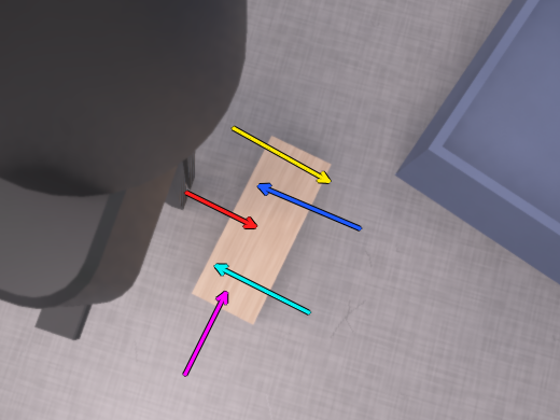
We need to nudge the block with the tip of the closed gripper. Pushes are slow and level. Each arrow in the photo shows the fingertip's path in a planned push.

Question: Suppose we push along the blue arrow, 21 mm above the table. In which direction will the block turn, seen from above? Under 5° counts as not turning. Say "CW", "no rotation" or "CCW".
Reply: CCW
